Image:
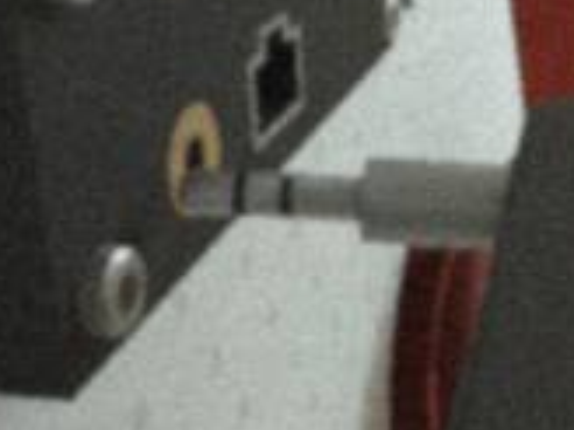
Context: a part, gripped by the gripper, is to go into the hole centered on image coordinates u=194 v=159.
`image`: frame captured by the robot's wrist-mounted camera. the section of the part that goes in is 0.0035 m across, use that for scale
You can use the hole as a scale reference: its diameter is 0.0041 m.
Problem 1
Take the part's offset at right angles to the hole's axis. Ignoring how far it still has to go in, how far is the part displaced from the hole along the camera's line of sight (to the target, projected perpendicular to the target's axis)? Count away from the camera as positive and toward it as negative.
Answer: -6.8 mm
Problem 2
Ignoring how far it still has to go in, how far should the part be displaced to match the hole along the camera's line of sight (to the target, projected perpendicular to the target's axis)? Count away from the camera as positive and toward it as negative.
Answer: +6.8 mm
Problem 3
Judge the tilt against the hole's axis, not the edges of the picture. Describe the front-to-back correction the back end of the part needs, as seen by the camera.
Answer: Leaning toward the camera
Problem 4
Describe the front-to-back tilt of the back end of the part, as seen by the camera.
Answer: Leaning away from the camera
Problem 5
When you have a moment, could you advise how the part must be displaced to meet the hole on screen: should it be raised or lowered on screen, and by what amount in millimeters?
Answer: Raised, 2.5 mm
